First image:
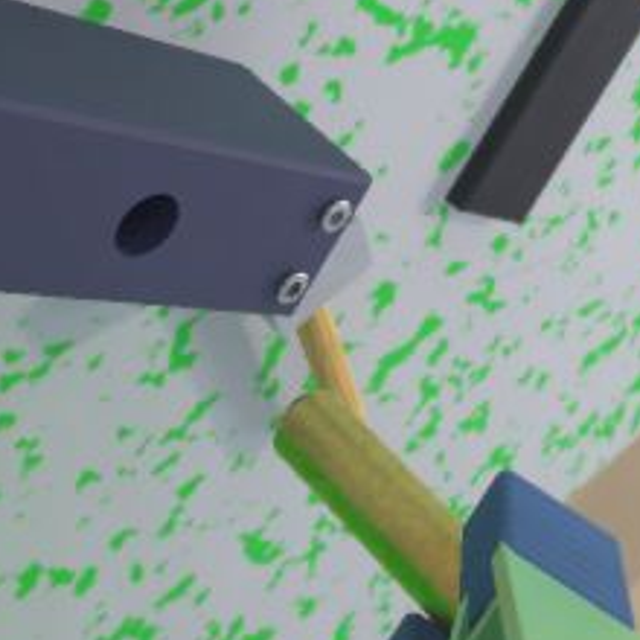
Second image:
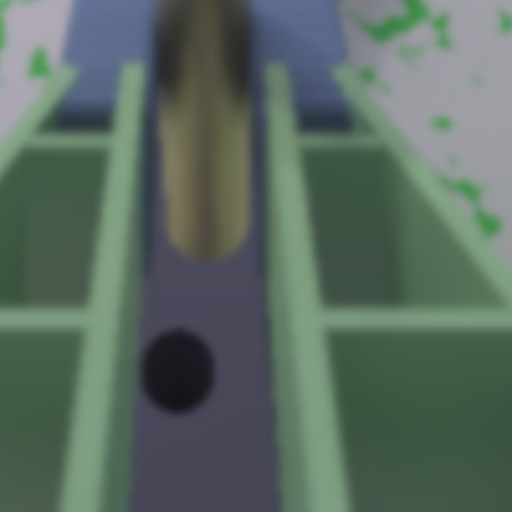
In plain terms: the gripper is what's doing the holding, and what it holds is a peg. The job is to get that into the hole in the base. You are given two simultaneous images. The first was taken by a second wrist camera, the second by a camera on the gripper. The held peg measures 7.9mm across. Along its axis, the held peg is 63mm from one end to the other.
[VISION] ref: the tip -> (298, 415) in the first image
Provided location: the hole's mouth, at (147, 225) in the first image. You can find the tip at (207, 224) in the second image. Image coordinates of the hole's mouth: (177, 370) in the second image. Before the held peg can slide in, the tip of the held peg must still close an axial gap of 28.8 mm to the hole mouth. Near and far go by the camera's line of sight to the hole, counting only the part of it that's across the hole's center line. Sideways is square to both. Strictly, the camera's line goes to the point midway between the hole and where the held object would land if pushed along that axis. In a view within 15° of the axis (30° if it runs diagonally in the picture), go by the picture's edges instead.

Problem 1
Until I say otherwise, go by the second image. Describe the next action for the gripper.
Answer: Shift the peg 3 mm to the left and 2 mm toward the viewer. Then push it straight in.
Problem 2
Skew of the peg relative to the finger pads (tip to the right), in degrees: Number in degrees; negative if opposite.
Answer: 0
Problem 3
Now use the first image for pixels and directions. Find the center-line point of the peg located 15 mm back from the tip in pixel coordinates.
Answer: (394, 515)
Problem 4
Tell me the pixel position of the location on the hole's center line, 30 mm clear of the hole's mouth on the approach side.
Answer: (311, 395)
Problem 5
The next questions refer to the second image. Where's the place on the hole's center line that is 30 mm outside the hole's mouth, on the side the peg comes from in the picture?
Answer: (174, 239)
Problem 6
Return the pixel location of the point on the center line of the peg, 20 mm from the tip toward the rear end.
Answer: (205, 118)
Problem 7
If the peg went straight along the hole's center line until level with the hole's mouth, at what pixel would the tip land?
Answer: (206, 350)
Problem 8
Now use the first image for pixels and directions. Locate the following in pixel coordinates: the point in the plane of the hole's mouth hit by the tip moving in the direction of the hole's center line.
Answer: (143, 251)
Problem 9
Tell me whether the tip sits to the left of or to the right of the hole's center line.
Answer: Left
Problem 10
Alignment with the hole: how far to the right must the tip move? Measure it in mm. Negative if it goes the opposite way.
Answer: 2
